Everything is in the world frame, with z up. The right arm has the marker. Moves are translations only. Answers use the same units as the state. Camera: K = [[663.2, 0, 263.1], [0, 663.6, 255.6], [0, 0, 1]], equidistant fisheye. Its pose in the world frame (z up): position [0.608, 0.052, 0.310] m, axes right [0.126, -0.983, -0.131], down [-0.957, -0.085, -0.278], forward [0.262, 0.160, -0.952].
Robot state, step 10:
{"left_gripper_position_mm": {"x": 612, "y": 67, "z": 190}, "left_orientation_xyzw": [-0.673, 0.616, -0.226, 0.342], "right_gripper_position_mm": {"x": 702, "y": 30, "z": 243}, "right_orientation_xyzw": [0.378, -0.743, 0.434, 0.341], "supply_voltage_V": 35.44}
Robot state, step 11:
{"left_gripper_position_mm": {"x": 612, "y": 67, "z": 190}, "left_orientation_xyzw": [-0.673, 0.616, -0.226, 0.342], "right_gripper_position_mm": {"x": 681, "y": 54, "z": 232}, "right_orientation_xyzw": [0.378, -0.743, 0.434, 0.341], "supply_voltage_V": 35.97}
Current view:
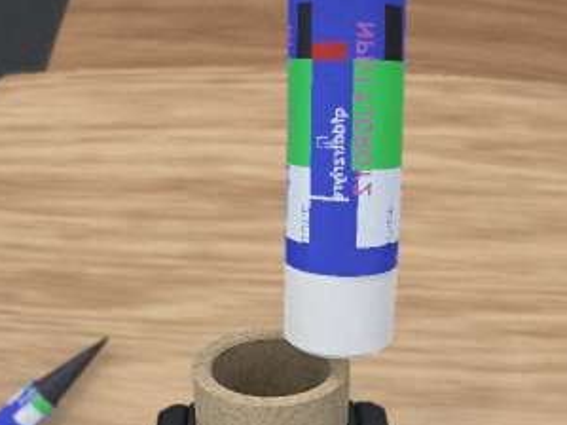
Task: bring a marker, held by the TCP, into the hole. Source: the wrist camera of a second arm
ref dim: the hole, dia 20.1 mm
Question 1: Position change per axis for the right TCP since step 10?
{"x": -21, "y": 24, "z": -11}
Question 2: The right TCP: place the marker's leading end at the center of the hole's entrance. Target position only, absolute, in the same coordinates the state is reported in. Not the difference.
{"x": 676, "y": 65, "z": 232}
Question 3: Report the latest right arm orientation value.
[0.378, -0.743, 0.434, 0.341]
